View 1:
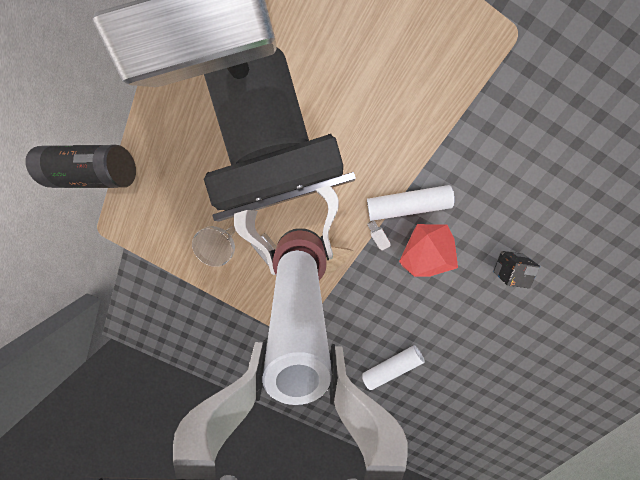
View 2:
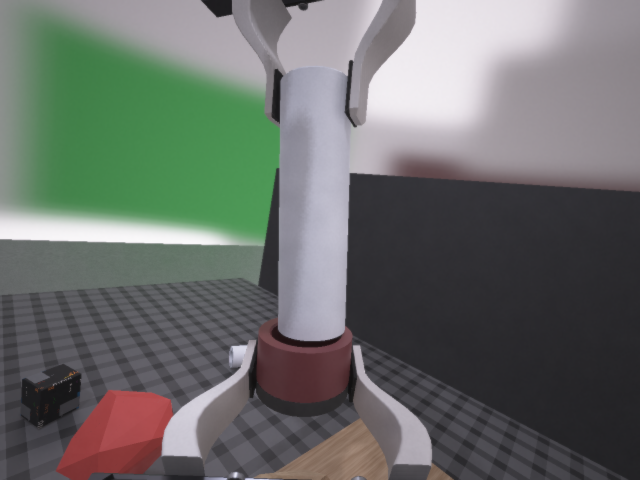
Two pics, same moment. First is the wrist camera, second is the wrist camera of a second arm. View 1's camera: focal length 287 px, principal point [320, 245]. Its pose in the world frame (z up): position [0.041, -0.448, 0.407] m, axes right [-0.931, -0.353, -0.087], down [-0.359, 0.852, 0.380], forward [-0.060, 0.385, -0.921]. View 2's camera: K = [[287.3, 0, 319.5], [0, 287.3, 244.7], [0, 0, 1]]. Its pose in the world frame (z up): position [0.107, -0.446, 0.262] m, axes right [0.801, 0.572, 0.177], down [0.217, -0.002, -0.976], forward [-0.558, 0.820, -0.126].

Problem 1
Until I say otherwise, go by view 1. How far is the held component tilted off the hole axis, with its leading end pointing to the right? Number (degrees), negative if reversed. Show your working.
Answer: Leading end at [297, 268]
50 mm back along its center line: [297, 304]
If it were straight, that would be at [293, 304]
The difference has a component of 3.9 px to the right
At about 1.59 px/mm, that's 3.9 / 1.59 = 2.5 mm
Its tail end leans asin(2.5 / 50) = 3° that way, so its leading end points to the left
So: -3
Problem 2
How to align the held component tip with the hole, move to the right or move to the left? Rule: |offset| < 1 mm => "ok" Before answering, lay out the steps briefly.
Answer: Leading end at [297, 268], hole at [299, 264]
Gap along the axis ≈ 1.1 mm
Pushed straight in, it lands at [297, 267]
Its miss has a component of 1.9 px to the left
Scale that way ≈ 1.27 px/mm
Offset = 1.9 / 1.27 = 1.5 mm
So: right
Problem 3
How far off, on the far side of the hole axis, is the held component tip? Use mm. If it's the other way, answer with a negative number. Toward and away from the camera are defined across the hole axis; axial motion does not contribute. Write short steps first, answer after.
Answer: View 1: leading end at [297, 268], hole at [299, 264]
View 2: leading end at [311, 327], hole at [305, 331]
Let g be the gap along the axis, d the offset away from view 1's camera, and s the offset to the right in view 1
s ≈ -1.5 mm
In view 1 it looks 3.2 mm out along the axis: 0.45 g + 0.9 d + 0.01 s = 3.2
In view 2 it looks 1.9 mm out along the axis: 0.92 g + 0.35 d + 0.15 s = 1.9
Solving: g = 1.2 mm, d = 3.0 mm
So: 3.0
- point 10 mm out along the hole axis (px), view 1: [299, 270]
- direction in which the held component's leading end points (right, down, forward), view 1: [-0.07, -0.38, 0.92]
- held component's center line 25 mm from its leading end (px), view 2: [312, 274]
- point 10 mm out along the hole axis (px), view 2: [307, 309]
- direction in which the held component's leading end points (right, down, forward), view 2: [-0.02, 1.00, 0.09]
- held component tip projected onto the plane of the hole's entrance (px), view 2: [311, 329]
